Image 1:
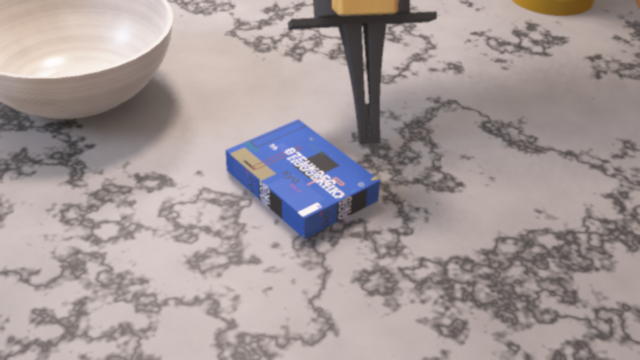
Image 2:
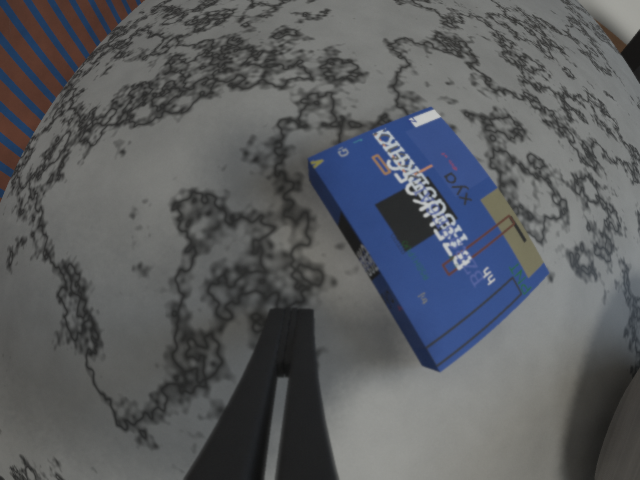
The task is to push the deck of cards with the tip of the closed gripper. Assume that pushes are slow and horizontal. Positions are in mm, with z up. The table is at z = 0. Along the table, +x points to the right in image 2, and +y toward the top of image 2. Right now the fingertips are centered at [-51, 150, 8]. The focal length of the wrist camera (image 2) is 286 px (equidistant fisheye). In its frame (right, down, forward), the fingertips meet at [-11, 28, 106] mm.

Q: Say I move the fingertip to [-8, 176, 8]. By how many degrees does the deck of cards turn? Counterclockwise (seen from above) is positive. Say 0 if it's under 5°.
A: 0

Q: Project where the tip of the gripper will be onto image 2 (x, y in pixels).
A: [399, 249]

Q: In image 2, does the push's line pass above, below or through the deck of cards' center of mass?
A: Through it
